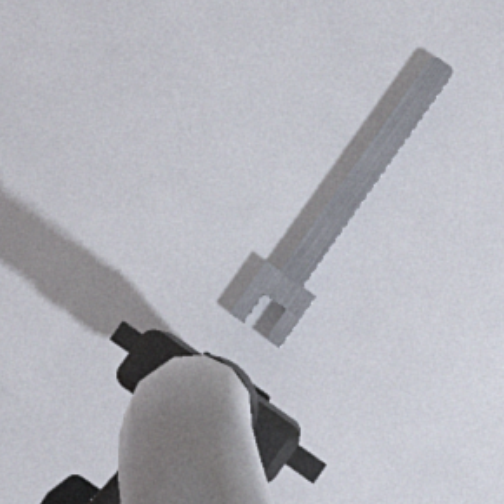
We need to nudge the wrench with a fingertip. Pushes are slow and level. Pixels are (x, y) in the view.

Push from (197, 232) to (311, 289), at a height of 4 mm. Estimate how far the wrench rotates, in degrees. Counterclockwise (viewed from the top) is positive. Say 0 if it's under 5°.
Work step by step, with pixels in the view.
In the view, it goes mostly right.
The center of mass is at (340, 209).
The push's line passes below the center of mass.
Pushing right, below the center of mass, turns it counterclockwise.
Answer: 19
